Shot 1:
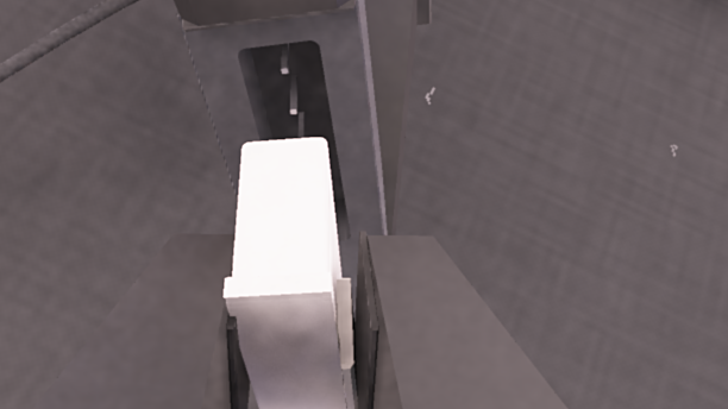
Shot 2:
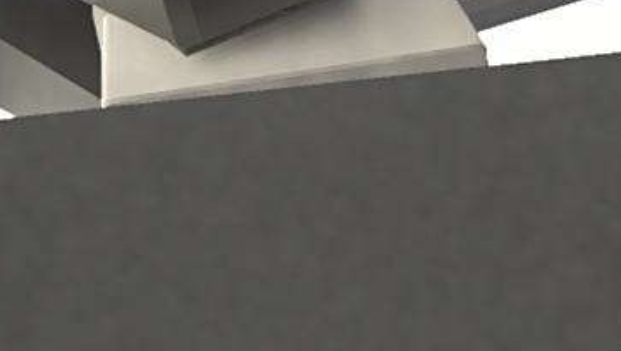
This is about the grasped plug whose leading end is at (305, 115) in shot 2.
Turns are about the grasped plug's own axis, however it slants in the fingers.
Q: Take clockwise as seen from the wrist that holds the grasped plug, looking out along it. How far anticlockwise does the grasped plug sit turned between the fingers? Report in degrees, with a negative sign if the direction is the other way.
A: +6
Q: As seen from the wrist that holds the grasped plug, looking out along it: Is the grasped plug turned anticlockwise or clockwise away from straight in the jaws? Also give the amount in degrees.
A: Anticlockwise, 6°
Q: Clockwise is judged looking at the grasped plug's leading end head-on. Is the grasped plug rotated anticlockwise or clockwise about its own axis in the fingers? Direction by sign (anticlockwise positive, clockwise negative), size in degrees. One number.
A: -6
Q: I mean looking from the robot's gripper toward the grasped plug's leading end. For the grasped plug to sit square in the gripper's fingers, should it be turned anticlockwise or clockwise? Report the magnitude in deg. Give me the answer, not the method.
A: Clockwise, 6°
